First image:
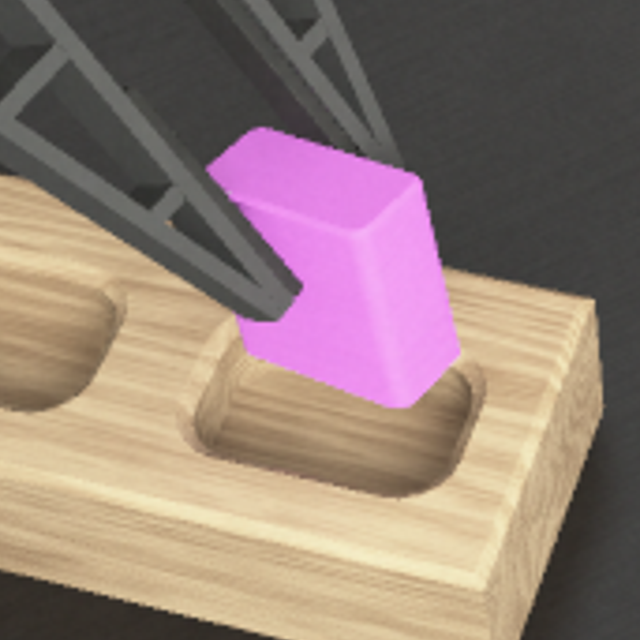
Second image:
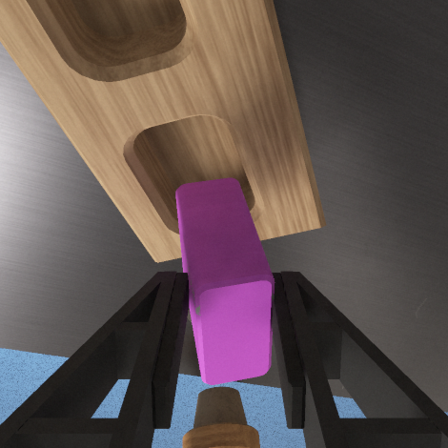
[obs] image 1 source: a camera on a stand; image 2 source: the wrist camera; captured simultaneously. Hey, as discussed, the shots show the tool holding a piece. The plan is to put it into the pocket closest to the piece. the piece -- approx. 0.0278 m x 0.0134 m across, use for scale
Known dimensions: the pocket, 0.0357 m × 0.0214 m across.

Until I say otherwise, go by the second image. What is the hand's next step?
Swing the piece's rear end 8° to the left and 11° further from the camera, pivoting on its leading end. Twist it 16° anticlockwise, as seen from its rear end. Move the piece 3.6 mm nearer to the camera. Then slide it straight in.
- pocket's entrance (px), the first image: (331, 399)
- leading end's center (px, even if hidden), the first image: (352, 352)
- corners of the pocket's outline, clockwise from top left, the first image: (237, 309), (484, 364), (431, 494), (175, 435)
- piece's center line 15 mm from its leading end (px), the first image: (328, 263)
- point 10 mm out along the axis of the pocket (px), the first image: (320, 354)
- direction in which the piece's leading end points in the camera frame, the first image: [0.13, 0.78, 0.61]
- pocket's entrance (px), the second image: (198, 183)
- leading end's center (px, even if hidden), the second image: (209, 229)
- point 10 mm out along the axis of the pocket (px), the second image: (199, 217)
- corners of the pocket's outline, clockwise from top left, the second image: (123, 140), (221, 115), (261, 218), (180, 236)
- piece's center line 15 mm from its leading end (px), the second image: (222, 279)
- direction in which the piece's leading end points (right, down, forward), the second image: [-0.20, -0.55, 0.81]
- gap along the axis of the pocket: 10.5 mm
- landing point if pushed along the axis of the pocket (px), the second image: (208, 193)
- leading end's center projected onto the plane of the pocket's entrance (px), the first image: (362, 399)

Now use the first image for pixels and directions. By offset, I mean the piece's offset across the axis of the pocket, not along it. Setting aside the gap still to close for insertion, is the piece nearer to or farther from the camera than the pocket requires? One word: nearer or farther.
nearer

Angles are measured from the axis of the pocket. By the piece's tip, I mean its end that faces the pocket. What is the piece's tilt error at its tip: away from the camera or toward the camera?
The tip is off by 14° toward the camera.

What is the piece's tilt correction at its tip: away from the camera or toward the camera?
The tip needs 14° away from the camera.
